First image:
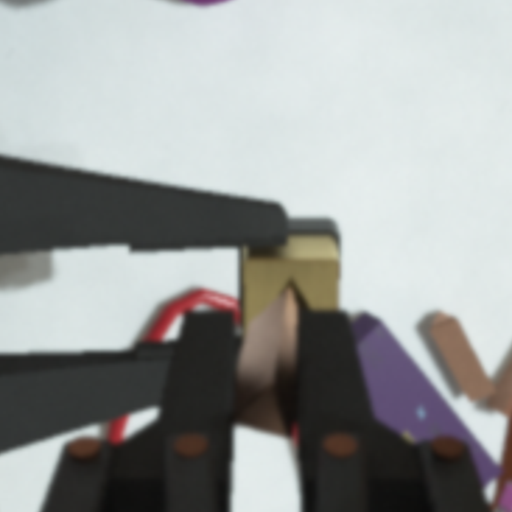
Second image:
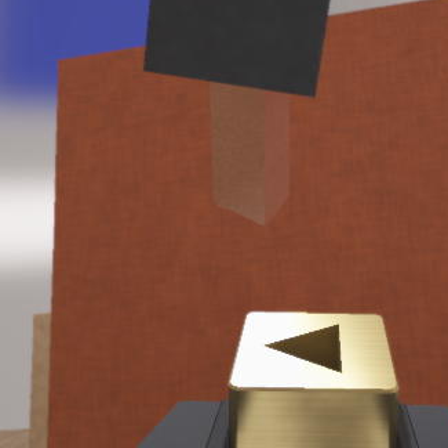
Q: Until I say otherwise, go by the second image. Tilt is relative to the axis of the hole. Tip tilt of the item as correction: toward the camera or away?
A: As correction, the tip should be tilted 5° toward the camera.

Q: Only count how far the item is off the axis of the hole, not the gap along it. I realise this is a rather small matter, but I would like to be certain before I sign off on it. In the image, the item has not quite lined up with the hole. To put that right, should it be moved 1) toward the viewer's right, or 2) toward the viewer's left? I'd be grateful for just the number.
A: 1

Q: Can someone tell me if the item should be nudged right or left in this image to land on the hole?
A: It should be nudged right.

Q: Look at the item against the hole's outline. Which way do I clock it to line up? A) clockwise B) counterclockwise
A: B

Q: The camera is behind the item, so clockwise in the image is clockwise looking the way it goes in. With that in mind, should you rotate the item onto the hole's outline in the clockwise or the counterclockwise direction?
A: Rotate it in the counterclockwise direction.

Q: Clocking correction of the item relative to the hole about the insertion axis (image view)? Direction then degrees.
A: CCW 14 deg

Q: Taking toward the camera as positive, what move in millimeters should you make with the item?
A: -2.1 mm
